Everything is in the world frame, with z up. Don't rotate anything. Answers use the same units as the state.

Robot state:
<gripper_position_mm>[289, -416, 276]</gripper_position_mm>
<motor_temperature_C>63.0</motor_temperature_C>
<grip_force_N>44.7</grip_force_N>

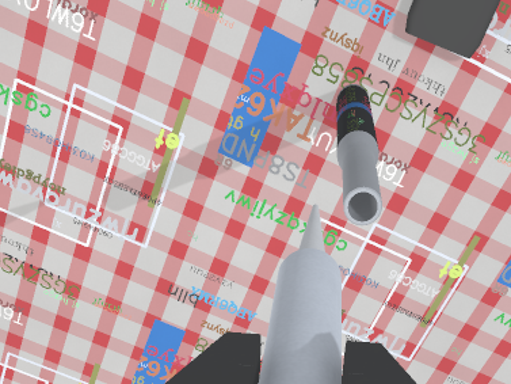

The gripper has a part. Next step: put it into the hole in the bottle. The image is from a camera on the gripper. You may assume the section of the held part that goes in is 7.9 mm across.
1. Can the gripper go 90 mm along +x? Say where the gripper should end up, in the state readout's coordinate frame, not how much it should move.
[379, -416, 276]
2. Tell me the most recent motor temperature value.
63.0 C
